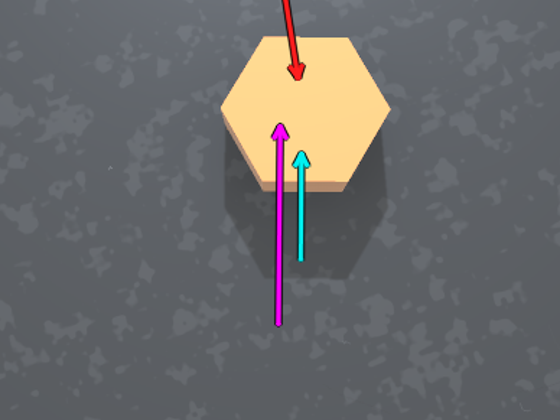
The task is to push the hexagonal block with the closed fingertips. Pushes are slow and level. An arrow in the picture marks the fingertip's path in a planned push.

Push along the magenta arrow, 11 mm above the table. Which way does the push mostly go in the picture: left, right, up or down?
up

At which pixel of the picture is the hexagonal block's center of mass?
(304, 117)

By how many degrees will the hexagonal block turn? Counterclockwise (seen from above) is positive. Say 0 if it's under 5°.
-33
